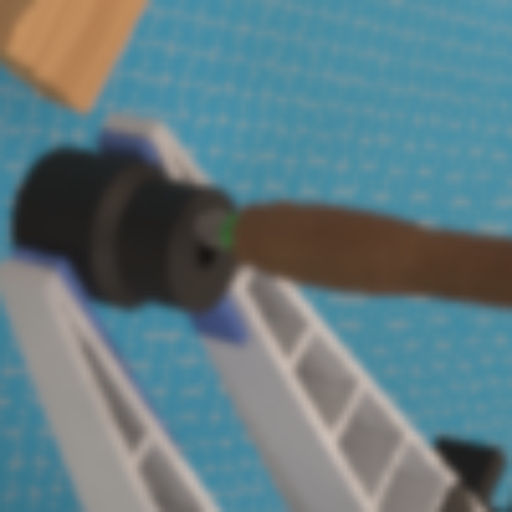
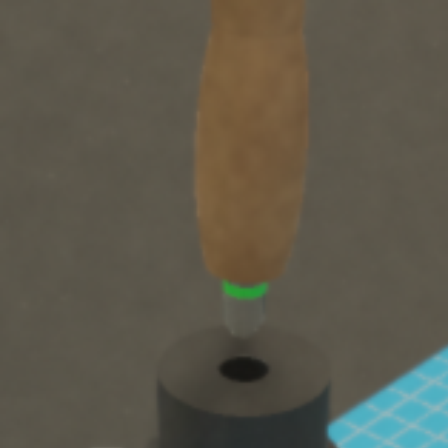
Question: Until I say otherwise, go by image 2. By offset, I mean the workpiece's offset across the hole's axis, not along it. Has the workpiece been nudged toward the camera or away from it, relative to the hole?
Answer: Away from it
